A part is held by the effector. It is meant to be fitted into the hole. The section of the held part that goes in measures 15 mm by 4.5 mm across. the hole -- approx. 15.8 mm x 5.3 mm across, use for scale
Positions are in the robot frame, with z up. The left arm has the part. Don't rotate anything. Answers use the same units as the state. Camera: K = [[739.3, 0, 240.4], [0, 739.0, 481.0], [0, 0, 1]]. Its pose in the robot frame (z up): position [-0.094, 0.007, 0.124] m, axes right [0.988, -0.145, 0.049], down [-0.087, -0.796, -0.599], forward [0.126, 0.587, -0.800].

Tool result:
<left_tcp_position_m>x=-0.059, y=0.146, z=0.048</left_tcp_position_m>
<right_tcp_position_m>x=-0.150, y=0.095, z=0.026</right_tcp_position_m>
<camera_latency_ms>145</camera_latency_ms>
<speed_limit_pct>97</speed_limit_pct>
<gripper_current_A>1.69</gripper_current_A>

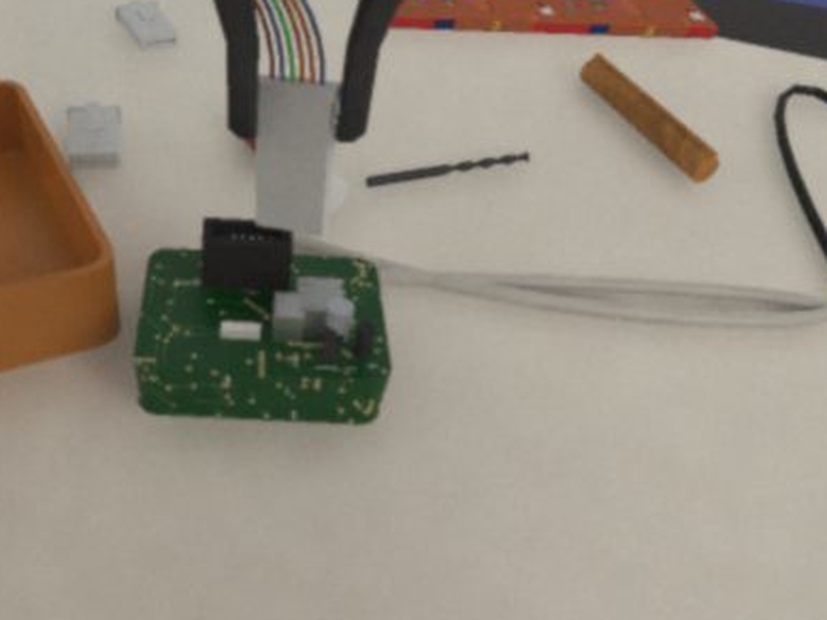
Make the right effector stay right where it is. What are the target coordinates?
x=-0.150, y=0.095, z=0.026
